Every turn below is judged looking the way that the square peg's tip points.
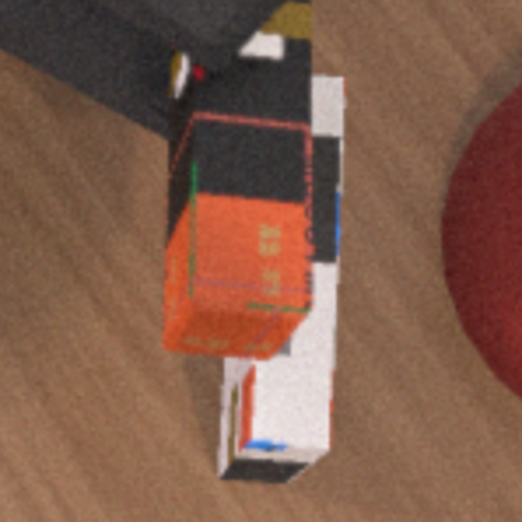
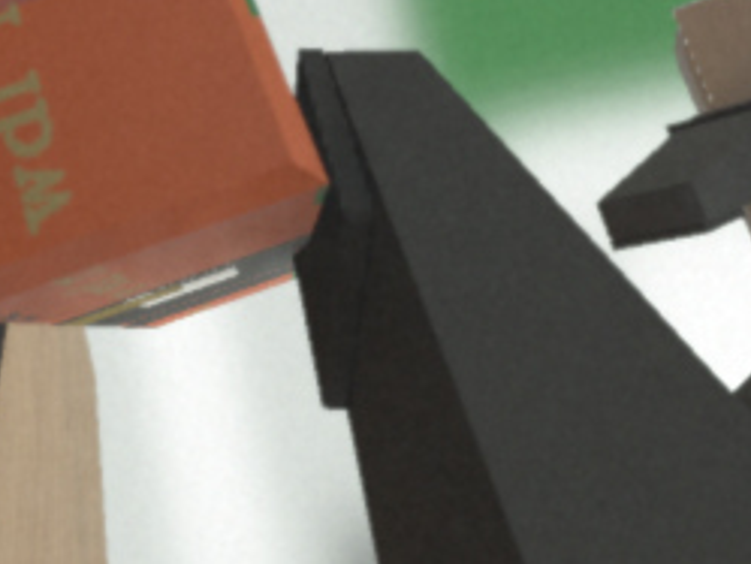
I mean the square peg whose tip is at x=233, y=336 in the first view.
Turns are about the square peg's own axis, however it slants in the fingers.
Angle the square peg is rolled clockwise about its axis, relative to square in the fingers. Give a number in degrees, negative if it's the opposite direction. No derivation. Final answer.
-17

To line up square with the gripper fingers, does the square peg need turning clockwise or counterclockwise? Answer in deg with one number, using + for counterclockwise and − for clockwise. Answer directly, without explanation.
-17
